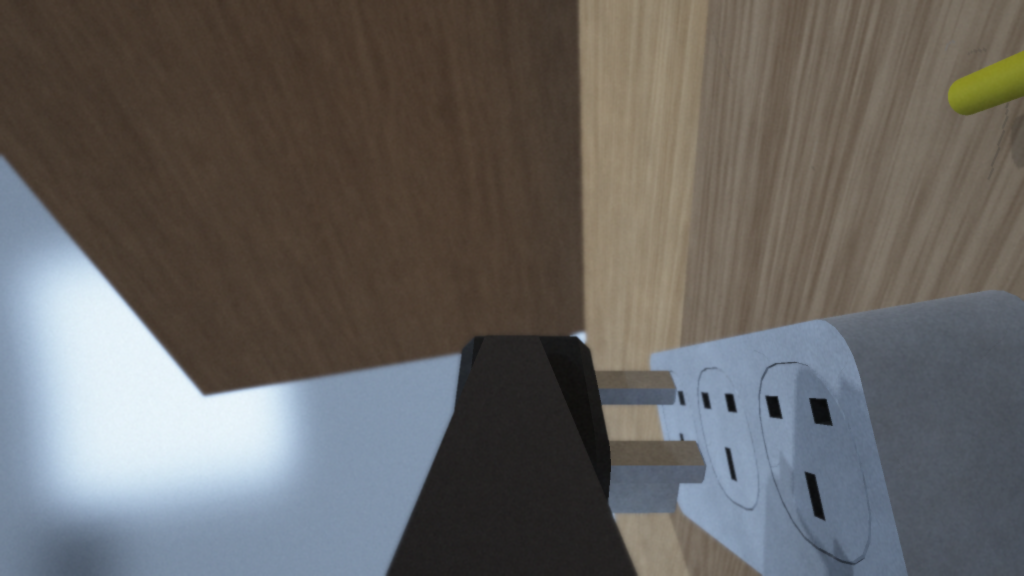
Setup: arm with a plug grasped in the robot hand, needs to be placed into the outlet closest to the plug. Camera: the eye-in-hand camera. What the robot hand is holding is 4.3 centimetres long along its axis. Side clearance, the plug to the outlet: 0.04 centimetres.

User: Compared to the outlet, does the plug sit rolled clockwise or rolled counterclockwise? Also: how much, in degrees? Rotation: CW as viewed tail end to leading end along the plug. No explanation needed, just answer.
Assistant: Clockwise, 35°
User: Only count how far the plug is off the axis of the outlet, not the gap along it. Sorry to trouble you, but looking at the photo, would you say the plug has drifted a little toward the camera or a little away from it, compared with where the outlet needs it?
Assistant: toward
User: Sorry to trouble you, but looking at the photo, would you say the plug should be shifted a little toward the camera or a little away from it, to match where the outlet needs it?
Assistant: away
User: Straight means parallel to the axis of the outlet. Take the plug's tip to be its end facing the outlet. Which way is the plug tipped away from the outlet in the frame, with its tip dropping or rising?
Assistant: dropping
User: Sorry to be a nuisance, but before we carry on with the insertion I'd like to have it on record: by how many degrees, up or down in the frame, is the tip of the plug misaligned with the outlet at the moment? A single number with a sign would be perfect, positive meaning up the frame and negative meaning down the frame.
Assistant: -9°
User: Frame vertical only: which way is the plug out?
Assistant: Toward the top
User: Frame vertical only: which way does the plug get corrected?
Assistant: Toward the bottom
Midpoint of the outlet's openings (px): [806, 457]
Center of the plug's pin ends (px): [680, 461]
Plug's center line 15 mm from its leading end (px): [602, 461]
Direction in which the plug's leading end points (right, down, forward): [1.00, 0.00, 0.00]
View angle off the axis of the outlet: 68°
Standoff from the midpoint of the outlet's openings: 25.4 mm
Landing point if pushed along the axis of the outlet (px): [808, 438]
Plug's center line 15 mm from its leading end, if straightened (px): [604, 474]
